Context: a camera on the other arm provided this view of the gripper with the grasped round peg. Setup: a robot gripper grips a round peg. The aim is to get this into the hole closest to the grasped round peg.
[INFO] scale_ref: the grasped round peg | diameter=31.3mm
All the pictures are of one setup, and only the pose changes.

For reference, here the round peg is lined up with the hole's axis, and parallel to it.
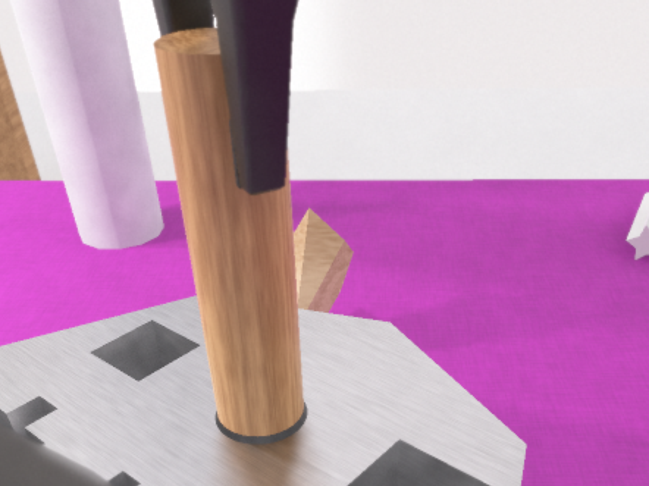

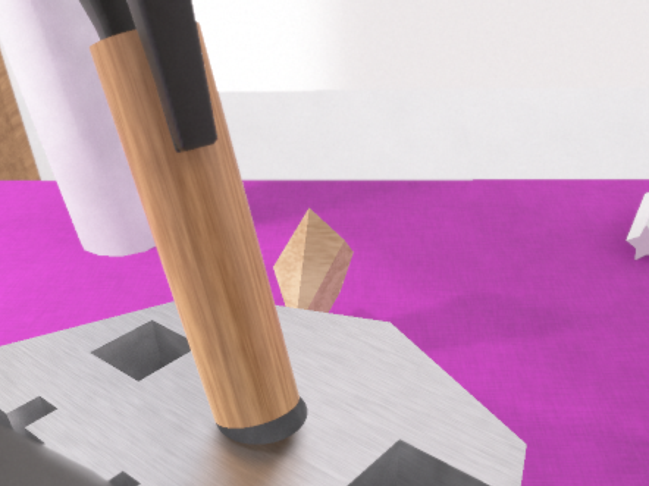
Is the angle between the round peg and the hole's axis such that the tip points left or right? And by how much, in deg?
9° right

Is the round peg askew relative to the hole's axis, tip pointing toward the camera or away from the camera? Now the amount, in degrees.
16° toward

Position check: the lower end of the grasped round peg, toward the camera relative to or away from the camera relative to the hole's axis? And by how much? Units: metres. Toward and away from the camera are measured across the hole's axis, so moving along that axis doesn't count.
0.0021 m toward

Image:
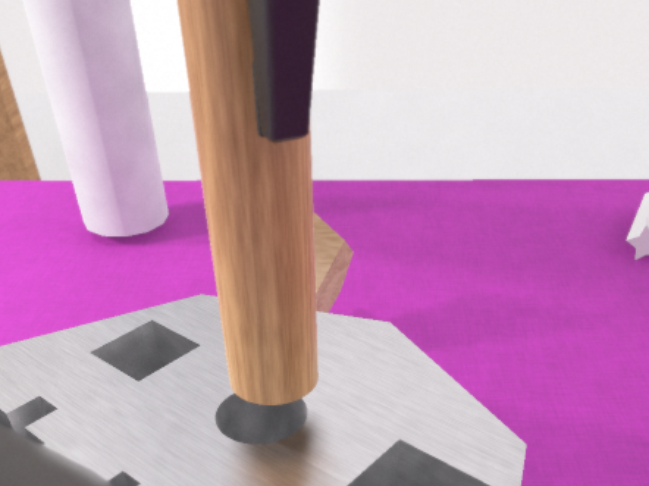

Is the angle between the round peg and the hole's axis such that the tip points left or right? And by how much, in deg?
1° left

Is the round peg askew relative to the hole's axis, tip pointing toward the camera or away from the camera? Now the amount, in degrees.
0°

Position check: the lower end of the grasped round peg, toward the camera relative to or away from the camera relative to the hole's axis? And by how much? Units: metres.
0.0021 m away

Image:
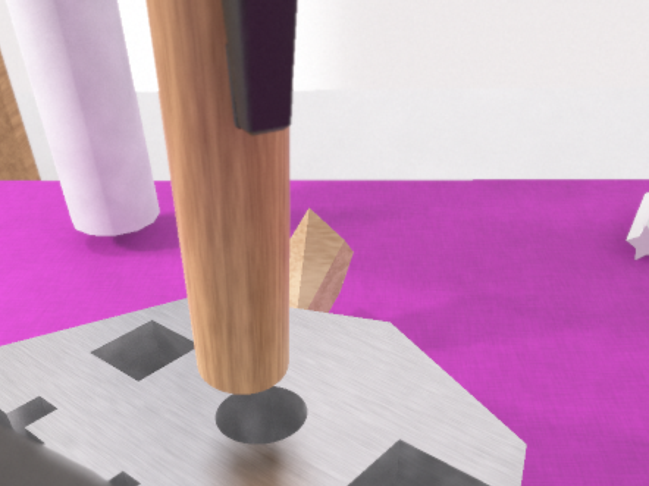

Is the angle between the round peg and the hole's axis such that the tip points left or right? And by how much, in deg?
3° left

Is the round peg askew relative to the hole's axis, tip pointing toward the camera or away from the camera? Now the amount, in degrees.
9° away

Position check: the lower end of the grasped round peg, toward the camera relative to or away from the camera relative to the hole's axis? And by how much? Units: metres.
0.0017 m away

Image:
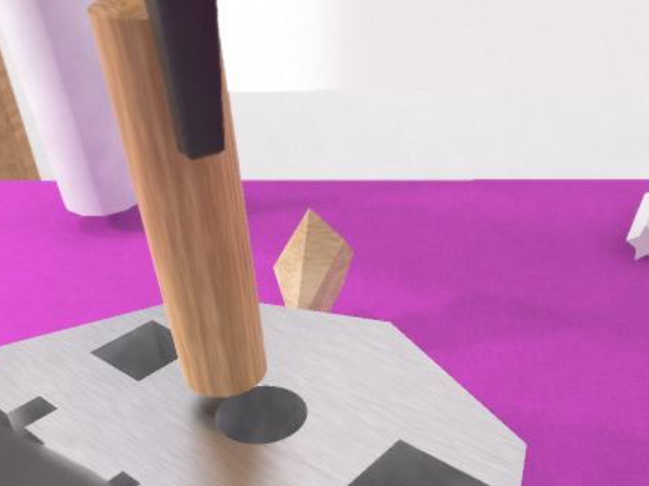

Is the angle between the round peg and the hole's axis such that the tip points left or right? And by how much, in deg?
2° right

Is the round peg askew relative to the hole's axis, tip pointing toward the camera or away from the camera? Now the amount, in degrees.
3° away

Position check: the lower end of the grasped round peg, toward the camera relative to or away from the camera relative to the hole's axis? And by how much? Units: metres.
0.0165 m away

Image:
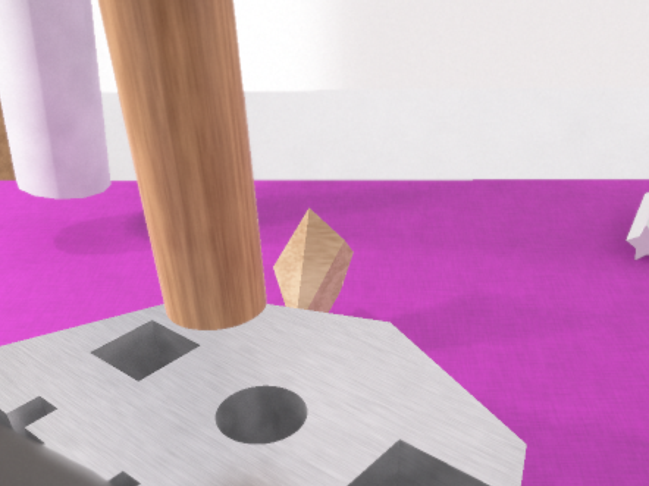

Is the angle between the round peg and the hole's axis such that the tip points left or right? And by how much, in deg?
1° right

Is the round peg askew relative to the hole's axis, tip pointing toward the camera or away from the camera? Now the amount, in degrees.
2° toward

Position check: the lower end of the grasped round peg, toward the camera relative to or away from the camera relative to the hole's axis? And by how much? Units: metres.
0.0024 m toward

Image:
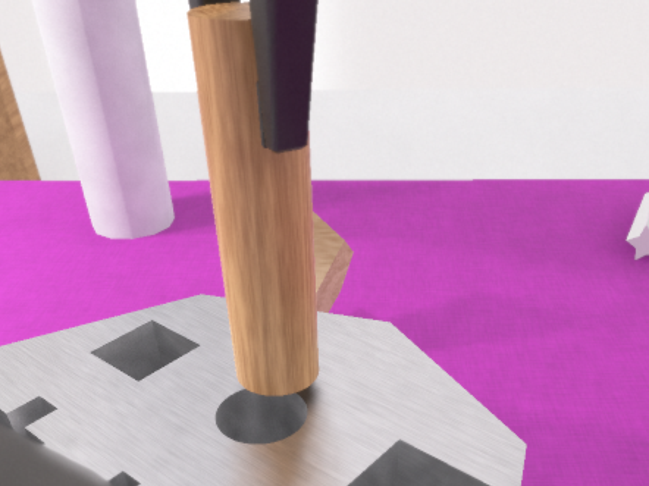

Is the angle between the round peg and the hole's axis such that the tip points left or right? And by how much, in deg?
0°

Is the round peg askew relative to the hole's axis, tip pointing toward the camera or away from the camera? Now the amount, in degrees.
1° toward

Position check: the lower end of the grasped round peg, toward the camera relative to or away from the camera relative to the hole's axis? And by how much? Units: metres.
0.0174 m away

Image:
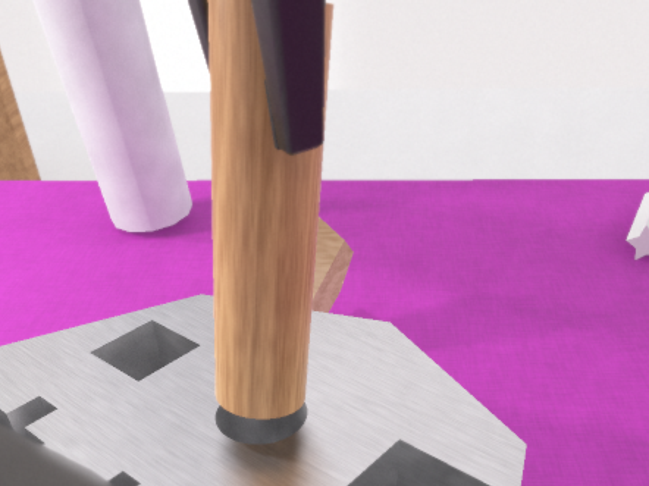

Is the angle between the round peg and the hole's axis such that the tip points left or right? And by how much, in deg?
7° left

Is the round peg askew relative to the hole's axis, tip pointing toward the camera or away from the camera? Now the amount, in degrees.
6° toward

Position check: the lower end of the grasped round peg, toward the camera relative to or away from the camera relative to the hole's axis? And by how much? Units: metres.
0.0032 m toward
